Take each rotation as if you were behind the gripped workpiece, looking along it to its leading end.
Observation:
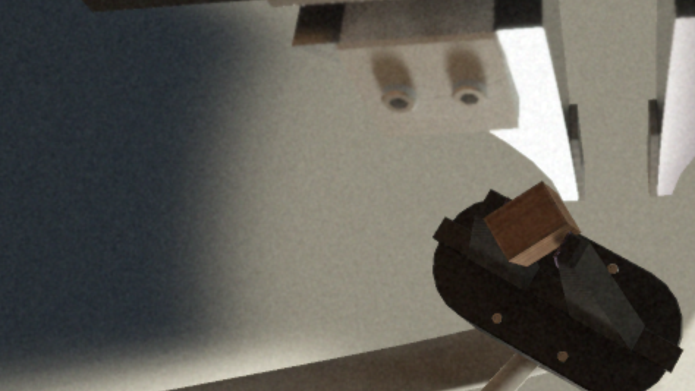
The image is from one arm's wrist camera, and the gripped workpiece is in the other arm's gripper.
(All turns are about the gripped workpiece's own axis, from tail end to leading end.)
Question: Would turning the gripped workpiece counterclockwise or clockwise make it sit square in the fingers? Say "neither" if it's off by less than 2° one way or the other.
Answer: clockwise
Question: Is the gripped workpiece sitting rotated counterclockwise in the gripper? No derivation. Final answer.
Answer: yes
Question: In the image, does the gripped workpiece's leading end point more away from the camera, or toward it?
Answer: toward
